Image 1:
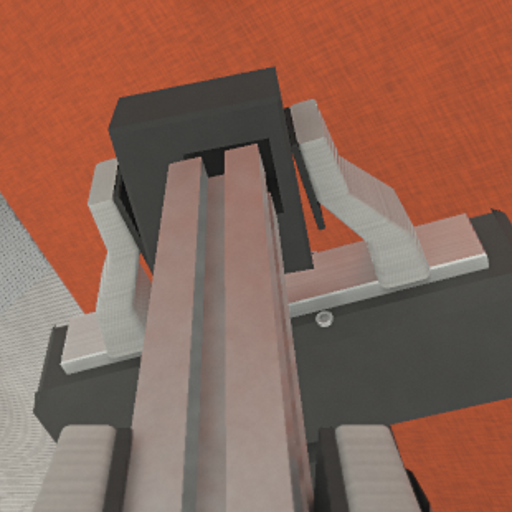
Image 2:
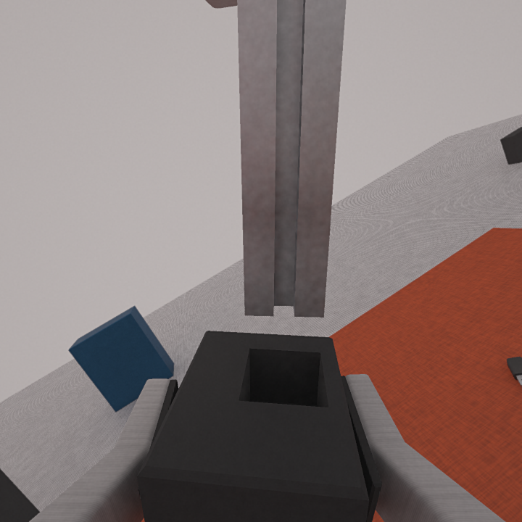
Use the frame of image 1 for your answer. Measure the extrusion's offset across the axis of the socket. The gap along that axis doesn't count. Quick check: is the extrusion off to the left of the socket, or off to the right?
It's off to the left.
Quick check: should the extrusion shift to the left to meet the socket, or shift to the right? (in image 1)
It should shift to the right.
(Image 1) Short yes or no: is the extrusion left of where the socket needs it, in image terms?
Yes
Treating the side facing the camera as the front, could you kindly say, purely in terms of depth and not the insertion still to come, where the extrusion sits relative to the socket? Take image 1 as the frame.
In front of it
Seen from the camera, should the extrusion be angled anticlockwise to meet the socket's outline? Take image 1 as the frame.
No
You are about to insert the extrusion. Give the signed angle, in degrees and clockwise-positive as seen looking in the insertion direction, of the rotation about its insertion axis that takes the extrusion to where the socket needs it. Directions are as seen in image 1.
+3°
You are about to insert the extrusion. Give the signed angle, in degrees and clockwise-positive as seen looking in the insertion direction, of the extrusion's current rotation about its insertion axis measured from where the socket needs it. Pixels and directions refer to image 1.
-3°
